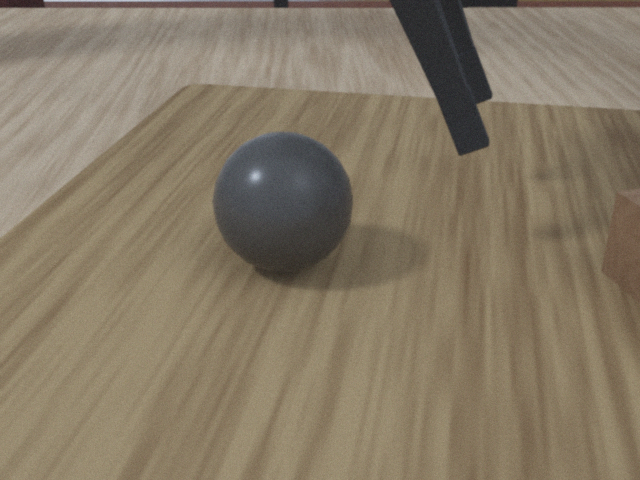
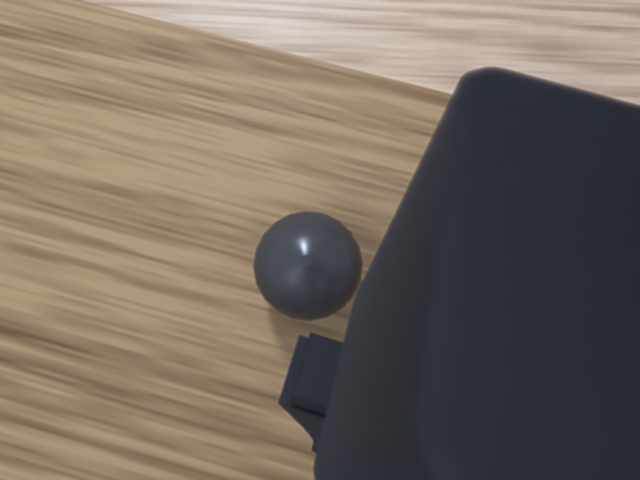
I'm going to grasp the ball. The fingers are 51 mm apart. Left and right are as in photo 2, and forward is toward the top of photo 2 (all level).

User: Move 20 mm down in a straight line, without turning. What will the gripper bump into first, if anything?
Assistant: Nothing
